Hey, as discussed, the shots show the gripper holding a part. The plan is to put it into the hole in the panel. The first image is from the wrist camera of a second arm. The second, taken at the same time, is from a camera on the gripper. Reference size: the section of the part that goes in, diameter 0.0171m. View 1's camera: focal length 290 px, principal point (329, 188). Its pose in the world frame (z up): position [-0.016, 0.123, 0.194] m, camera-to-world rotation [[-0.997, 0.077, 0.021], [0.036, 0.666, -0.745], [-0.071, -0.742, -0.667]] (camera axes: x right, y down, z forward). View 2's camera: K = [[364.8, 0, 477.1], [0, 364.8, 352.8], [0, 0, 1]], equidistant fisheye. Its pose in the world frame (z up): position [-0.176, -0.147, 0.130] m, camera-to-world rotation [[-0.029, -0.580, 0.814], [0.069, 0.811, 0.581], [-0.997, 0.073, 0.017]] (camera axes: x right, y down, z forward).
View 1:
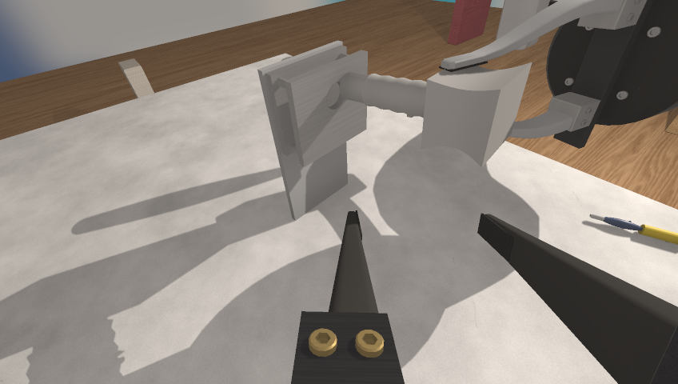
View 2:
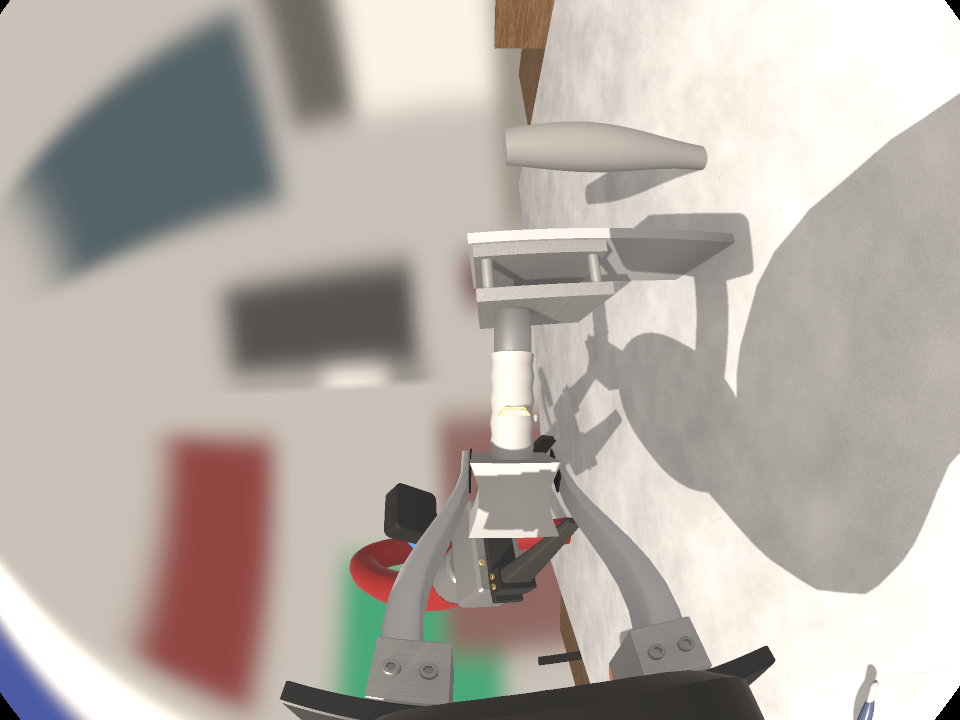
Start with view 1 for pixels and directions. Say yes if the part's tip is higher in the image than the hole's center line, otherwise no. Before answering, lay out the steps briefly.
Tip at (347, 85), hole at (336, 96)
Gap along the axis ≈ 1.0 mm
Pushed straight in, it lands at (346, 85)
Its miss has a component of 13.5 px up in the image
Scale that way ≈ 1.6 px/mm
Offset = 13.5 / 1.6 = 8.4 mm
So: Yes

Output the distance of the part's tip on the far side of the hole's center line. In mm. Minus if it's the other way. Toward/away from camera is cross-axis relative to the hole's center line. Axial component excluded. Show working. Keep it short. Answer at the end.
View 1: tip at (347, 85), hole at (336, 96)
View 2: tip at (512, 312), hole at (518, 314)
Let g be the gap along the axis, d the offset away from view 1's camera, and s the offset downward in view 1
s ≈ -8.4 mm
In view 1 it looks 4.7 mm out along the axis: 0.75 g + 0.66 d + 0.02 s = 4.7
In view 2 it looks -1.1 mm out along the axis: 0.98 g - 0.16 d + 0.12 s = -1.1
Solving: g = 0.9 mm, d = 6.3 mm
So: 6.3
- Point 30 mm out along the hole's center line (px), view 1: (371, 109)
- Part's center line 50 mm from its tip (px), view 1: (415, 98)
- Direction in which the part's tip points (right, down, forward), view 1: [-0.72, -0.35, 0.60]
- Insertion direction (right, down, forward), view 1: [-0.69, -0.45, 0.57]
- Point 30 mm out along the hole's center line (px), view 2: (524, 375)
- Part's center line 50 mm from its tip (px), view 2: (512, 422)
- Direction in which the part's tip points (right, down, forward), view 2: [0.02, -0.99, 0.17]
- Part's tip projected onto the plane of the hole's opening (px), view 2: (512, 310)

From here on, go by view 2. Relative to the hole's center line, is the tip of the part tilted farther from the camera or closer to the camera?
Farther

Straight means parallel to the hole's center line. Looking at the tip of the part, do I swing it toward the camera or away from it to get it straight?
Toward
